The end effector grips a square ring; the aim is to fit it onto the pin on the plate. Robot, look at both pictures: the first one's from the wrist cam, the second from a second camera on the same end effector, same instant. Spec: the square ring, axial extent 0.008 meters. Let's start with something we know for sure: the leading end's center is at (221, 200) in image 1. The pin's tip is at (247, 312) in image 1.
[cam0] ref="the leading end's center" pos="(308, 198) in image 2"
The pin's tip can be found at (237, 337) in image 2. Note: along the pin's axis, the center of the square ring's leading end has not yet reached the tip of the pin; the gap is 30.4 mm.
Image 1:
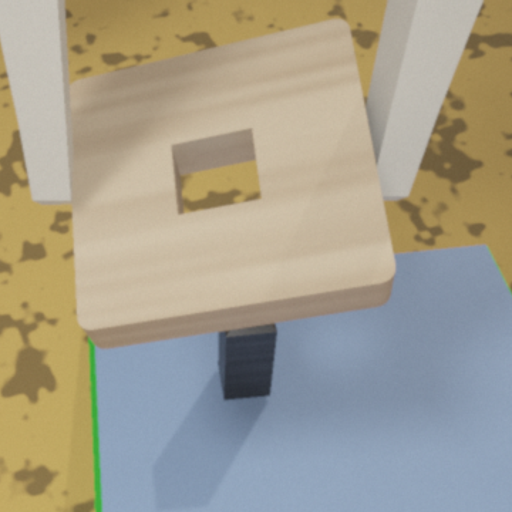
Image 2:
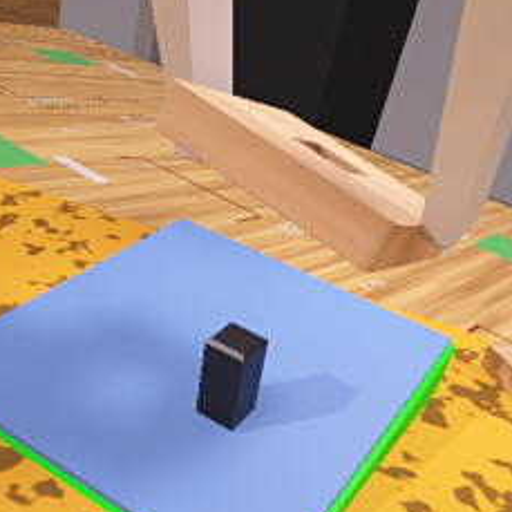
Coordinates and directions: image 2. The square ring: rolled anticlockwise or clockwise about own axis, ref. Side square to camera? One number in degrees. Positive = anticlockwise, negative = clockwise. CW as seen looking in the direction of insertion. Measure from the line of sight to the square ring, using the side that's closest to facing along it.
-21

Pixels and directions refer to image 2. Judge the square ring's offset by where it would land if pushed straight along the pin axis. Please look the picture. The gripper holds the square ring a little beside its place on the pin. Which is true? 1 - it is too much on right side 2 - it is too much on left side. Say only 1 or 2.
1

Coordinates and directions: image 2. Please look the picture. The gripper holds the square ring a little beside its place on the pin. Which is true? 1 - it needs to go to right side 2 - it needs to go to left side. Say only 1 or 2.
2

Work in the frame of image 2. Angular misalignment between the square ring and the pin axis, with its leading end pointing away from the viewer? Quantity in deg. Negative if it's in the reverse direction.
-13

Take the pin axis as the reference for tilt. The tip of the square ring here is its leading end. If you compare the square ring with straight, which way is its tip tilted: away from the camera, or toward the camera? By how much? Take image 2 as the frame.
Toward the camera, 13 degrees

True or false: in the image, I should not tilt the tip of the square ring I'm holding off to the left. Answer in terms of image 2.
True

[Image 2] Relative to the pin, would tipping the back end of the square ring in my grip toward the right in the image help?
No

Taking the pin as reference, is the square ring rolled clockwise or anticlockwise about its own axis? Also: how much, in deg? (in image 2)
Clockwise, 3°

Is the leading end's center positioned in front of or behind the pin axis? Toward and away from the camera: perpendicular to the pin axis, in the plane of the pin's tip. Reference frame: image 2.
Behind

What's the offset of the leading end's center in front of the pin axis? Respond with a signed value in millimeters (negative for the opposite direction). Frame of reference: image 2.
-2.4

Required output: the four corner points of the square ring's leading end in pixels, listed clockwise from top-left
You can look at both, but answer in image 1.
(80, 114), (346, 54), (393, 305), (93, 352)

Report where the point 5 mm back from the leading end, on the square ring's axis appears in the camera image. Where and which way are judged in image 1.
(217, 181)

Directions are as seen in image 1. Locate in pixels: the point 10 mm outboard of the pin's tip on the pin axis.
(250, 272)

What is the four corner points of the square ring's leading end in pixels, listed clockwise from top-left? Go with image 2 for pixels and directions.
(148, 124), (269, 147), (439, 258), (367, 275)

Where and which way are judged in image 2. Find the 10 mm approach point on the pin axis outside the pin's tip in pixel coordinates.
(245, 296)

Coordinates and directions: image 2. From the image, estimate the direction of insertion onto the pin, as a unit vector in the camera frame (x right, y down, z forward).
[-0.13, 0.75, 0.65]

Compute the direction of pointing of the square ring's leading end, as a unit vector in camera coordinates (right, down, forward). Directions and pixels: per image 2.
[-0.44, 0.77, 0.46]

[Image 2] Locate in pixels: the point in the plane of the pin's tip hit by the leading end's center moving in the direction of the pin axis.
(277, 338)

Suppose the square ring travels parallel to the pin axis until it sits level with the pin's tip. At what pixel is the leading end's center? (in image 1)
(218, 338)
